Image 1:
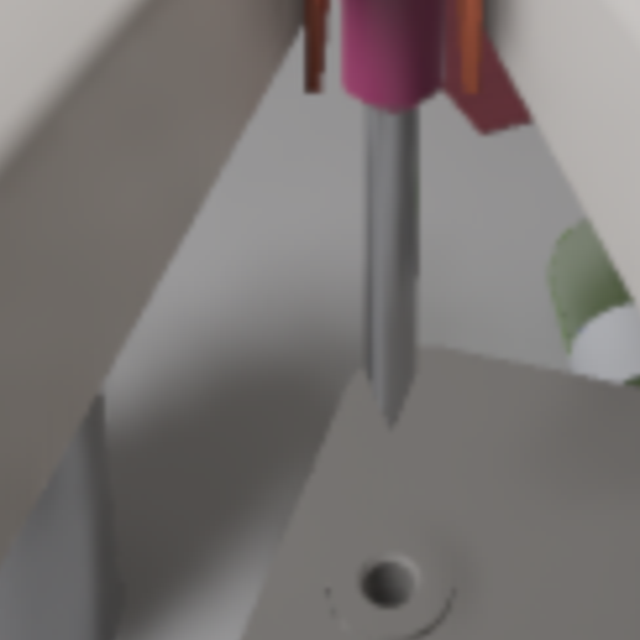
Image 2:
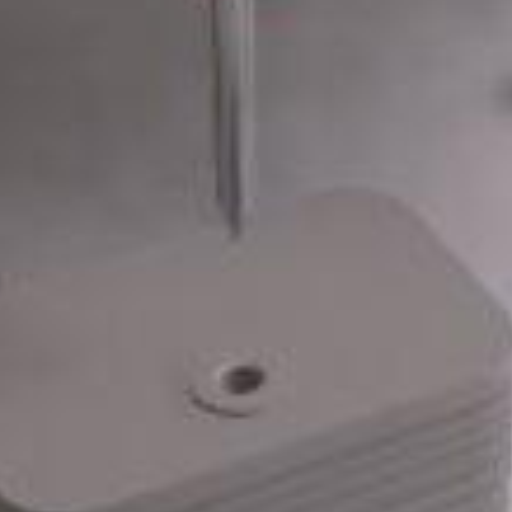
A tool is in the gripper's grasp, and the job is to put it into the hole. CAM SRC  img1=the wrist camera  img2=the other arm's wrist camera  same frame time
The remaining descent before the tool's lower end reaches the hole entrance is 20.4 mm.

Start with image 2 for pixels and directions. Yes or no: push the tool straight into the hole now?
Yes. It's lined up and straight, so push it straight in.
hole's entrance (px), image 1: [389, 580]
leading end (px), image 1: [390, 427]
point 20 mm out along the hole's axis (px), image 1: [390, 431]
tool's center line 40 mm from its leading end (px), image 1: [392, 70]
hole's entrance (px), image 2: [239, 376]
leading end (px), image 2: [236, 243]
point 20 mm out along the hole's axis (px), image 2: [237, 245]
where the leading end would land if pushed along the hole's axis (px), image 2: [239, 376]
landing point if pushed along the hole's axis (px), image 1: [390, 579]
